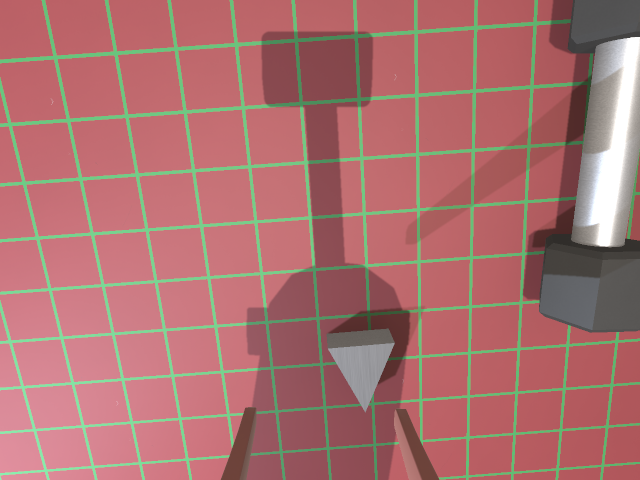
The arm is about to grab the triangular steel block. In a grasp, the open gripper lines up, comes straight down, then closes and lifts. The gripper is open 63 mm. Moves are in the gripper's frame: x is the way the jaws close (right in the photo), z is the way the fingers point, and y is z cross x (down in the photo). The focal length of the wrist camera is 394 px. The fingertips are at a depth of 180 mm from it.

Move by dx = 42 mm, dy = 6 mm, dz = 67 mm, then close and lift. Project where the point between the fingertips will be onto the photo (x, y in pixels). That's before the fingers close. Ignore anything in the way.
(388, 354)

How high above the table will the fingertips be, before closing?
6 mm

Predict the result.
A finger hits the triangular steel block on the way in.
